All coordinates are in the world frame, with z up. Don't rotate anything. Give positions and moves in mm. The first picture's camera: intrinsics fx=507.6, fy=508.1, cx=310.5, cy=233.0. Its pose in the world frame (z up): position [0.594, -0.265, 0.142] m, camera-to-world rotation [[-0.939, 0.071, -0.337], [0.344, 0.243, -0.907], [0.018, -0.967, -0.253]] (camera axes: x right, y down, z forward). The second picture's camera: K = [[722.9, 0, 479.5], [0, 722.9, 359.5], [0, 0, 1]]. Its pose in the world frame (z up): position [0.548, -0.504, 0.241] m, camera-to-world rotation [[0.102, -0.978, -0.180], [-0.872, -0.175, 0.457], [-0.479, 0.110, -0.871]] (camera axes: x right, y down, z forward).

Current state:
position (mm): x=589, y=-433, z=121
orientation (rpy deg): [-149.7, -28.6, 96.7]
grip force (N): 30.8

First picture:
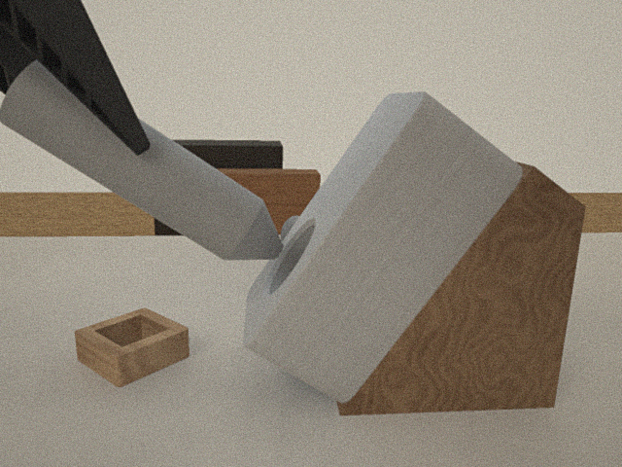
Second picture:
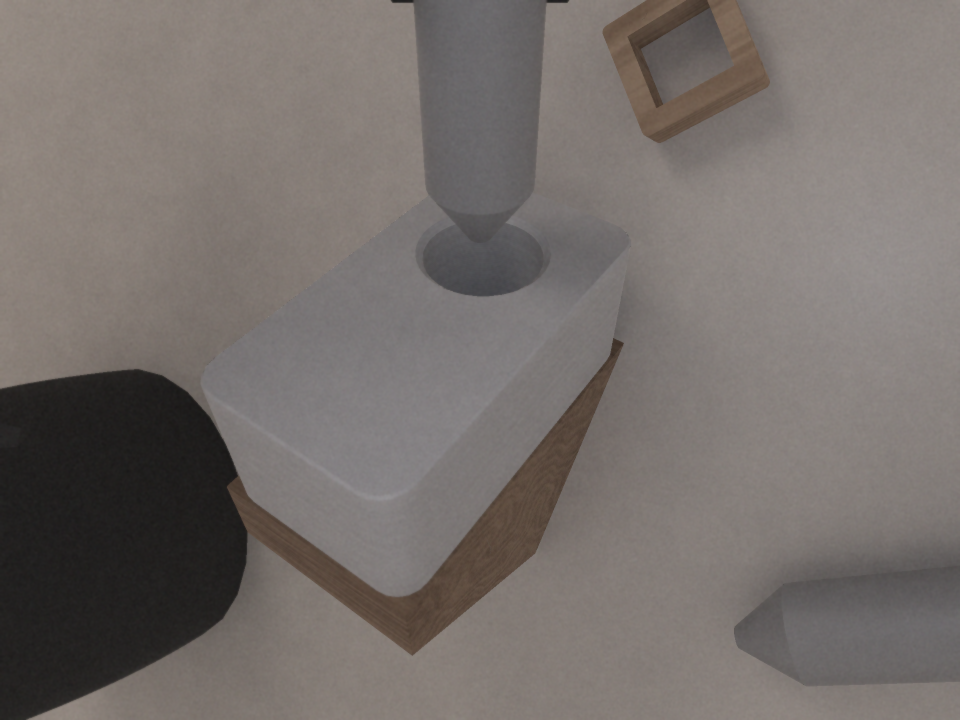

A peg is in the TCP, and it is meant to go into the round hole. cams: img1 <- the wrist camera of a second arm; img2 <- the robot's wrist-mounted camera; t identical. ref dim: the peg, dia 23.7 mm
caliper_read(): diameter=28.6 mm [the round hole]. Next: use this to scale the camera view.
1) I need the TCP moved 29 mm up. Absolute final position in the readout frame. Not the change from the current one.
x=589, y=-433, z=150
